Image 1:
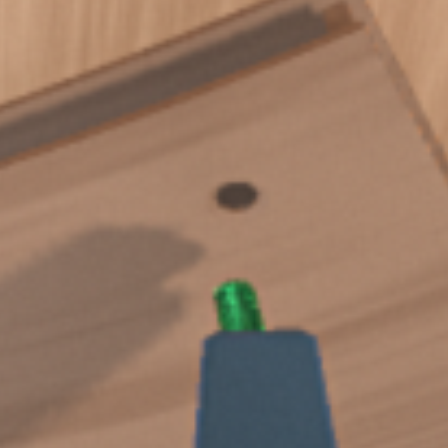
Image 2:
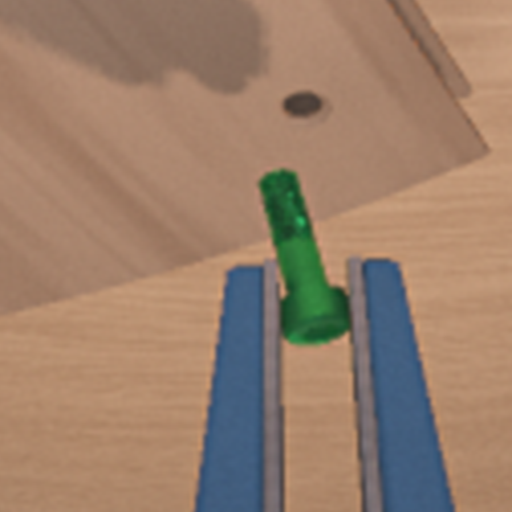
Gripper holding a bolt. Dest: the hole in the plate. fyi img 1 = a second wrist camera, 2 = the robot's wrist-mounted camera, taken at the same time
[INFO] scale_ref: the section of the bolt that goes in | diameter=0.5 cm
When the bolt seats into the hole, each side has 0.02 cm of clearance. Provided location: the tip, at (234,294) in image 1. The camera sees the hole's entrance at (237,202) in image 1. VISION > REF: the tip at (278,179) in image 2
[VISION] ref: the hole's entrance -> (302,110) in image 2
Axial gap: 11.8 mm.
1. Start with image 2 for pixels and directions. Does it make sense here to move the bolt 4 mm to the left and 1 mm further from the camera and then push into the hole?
No. That move goes the wrong way. Swing the bolt's tail end 8° to the left and 5° nearer to the camera, pivoting on its tip. Shift the bolt 4 mm to the right and 1 mm further from the camera. Then slide it straight in.
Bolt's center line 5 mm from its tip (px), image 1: (240,321)
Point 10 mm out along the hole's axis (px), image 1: (241,261)
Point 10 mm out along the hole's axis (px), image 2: (309,169)
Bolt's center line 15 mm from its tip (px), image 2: (306,285)
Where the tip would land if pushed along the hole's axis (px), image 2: (272,108)
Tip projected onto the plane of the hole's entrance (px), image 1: (229,223)
